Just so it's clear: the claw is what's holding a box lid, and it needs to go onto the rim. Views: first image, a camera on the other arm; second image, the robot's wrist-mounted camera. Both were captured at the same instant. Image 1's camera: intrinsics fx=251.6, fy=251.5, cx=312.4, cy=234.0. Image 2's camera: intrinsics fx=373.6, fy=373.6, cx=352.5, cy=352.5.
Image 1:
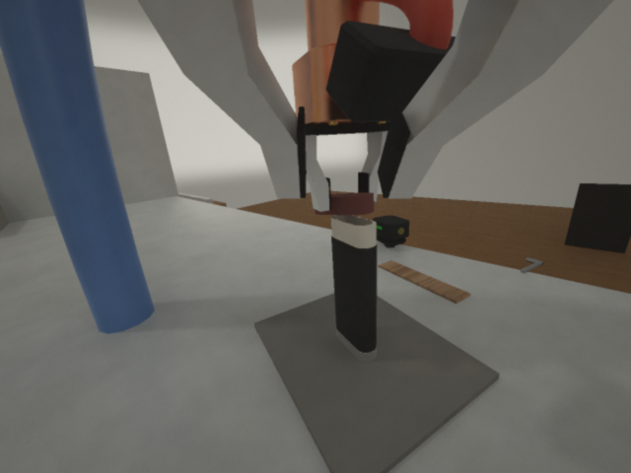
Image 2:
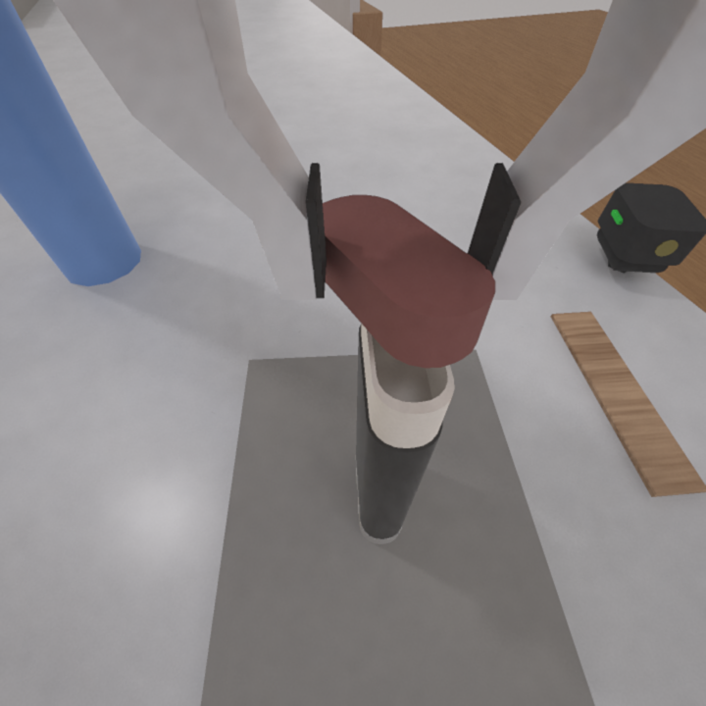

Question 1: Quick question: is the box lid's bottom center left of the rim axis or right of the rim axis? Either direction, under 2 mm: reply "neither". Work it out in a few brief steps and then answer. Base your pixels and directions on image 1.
Bottom at [343, 212], rim at [352, 219]
Gap along the axis ≈ 4.7 mm
Pushed straight on, it lands at [343, 218]
Its miss has a component of 8.4 px left
Scale that way ≈ 1.41 px/mm
Offset = 8.4 / 1.41 = 6.0 mm
Answer: Left
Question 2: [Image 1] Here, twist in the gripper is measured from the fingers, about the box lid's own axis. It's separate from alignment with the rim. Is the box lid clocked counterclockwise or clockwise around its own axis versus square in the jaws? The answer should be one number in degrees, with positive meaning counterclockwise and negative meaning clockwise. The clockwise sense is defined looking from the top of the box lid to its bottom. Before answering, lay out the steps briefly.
Across its bottom, its midline runs from [317, 212] to [372, 212]
Square in the fingers, that would run from [328, 209] to [361, 215]
So it's rolled about 31° counterclockwise
Answer: 31
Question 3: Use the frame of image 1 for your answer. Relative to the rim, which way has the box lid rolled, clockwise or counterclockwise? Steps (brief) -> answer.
Across its bottom, its midline runs from [317, 212] to [372, 212]
Matched to the rim, that would run from [327, 209] to [363, 215]
So it's rolled about 27° counterclockwise
Answer: Counterclockwise
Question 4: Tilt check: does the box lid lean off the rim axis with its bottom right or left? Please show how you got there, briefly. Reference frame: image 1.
Bottom at [343, 212]
10 mm back along its center line: [342, 198]
If it were straight, that would be at [342, 198]
The difference has a component of 0.6 px left
At about 1.42 px/mm, that's 0.6 / 1.42 = 0.4 mm
Its top leans asin(0.4 / 10) = 2° that way, so its bottom points right
Answer: Right
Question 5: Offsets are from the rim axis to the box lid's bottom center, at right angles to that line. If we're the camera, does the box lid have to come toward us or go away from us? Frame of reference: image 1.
toward us
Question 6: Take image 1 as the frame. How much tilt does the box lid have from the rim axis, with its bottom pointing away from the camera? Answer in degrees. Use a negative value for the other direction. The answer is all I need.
-4
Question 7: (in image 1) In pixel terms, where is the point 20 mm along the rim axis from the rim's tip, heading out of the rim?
[351, 191]
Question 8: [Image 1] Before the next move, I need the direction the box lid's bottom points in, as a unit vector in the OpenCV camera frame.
[0.10, 0.96, 0.24]
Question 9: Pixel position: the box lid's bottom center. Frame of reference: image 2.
[388, 295]
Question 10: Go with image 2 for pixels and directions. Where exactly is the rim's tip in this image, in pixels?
[403, 330]
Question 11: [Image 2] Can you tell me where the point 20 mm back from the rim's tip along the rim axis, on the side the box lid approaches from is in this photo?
[416, 254]
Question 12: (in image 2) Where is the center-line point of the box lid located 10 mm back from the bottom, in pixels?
[392, 254]
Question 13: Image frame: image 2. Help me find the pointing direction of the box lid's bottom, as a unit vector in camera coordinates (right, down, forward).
[-0.01, 0.67, 0.74]
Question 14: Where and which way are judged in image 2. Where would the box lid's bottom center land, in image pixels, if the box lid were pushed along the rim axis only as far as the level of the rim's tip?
[387, 310]
